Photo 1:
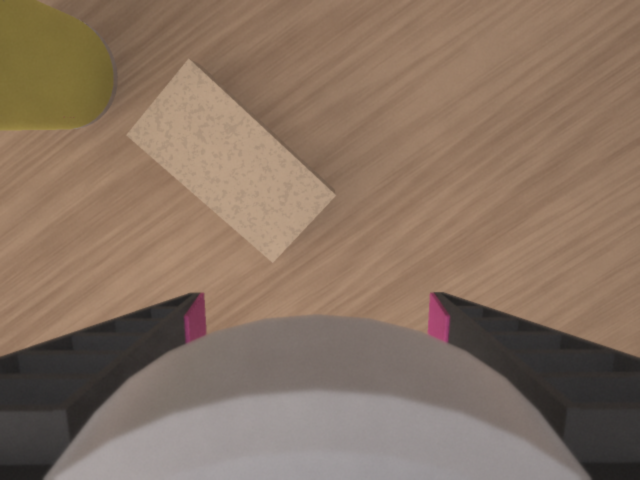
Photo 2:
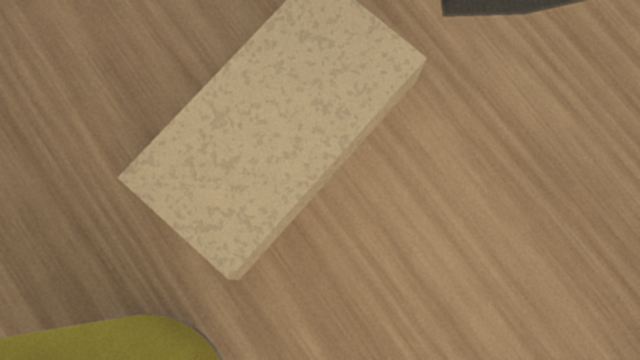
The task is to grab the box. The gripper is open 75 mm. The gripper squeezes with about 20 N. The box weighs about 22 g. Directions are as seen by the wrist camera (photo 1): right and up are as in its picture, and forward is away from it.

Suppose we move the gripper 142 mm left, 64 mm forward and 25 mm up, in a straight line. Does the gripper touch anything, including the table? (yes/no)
no

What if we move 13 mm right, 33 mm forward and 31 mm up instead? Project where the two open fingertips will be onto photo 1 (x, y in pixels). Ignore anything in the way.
[256, 225] and [440, 225]

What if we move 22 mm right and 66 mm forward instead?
[285, 291] and [444, 291]

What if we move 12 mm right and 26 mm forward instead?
[251, 302] and [443, 302]

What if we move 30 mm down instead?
[205, 401] and [428, 401]

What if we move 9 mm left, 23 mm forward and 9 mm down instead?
[196, 328] and [392, 328]

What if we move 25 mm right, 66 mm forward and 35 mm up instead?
[292, 217] and [450, 217]

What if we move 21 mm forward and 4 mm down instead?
[218, 314] and [416, 314]

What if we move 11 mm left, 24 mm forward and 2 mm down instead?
[193, 307] and [387, 307]
